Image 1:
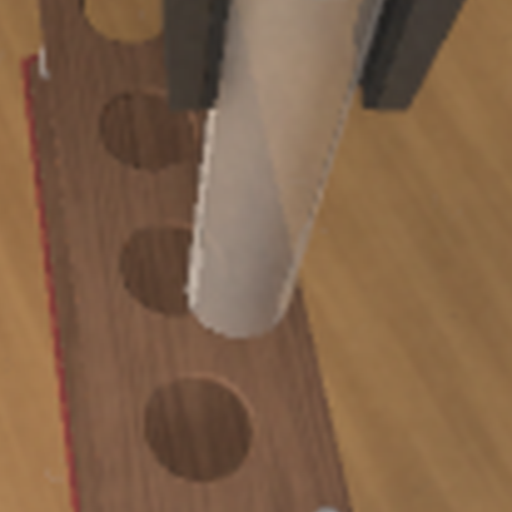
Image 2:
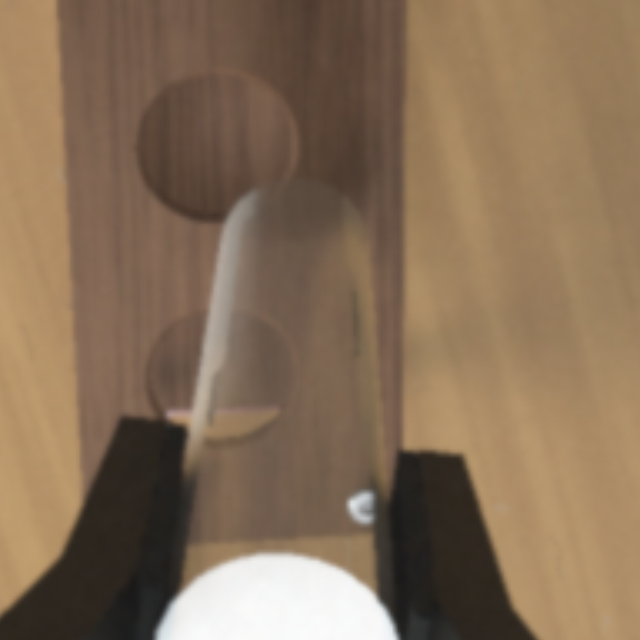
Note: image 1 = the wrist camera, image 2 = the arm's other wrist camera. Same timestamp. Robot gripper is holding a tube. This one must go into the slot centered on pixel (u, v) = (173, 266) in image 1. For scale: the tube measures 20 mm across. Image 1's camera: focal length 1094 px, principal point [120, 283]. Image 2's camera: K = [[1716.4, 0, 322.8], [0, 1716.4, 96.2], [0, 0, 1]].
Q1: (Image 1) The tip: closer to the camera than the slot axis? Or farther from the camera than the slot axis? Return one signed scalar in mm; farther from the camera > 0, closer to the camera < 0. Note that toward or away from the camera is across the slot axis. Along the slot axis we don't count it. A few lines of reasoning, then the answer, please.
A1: Image 1: tip at [237, 293], slot at [173, 266]
Image 2: tip at [295, 246], slot at [217, 147]
Let g be the gap along the axis, d the offset away from image 1's camera, and s the offset to the right in image 1
s ≈ 14.1 mm
In image 1 it looks -1.4 mm out along the axis: 0.48 g + 0.87 d - 0.06 s = -1.4
In image 2 it looks 14.6 mm out along the axis: 0.31 g - 0.8 d + 0.51 s = 14.6
Solving: g = 9.2 mm, d = -5.7 mm
=> -5.7
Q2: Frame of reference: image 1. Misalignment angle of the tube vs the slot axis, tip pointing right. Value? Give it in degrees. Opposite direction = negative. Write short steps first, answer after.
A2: Tip at [237, 293]
50 mm back along its center line: [268, 151]
If it were straight, that would be at [299, 152]
The difference has a component of 29.3 px left
At about 6.42 px/mm, that's 29.3 / 6.42 = 4.6 mm
Its tail end leans asin(4.6 / 50) = 5° that way, so its tip points right
=> +5
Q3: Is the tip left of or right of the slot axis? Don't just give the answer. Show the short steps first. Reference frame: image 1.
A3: Tip at [237, 293], slot at [173, 266]
Gap along the axis ≈ 9.1 mm
Pushed straight in, it lands at [229, 312]
Its miss has a component of 68.6 px right
Scale that way ≈ 4.87 px/mm
Offset = 68.6 / 4.87 = 14.1 mm
=> right
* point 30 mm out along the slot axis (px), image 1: [196, 190]
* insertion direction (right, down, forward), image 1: [-0.10, 0.45, 0.89]
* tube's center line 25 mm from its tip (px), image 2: [292, 319]
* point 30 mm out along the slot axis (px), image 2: [226, 223]
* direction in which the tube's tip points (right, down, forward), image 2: [0.00, -0.27, 0.96]
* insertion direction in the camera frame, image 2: [-0.10, -0.28, 0.95]
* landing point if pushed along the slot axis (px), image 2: [290, 222]
